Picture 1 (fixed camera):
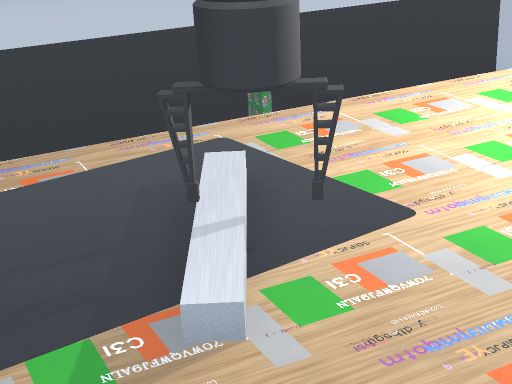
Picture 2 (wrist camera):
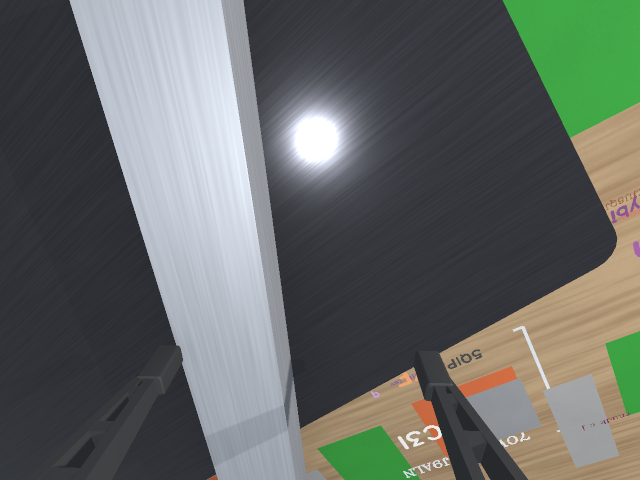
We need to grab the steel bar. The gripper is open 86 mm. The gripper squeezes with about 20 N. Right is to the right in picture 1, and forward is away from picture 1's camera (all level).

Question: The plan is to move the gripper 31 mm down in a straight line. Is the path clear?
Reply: No
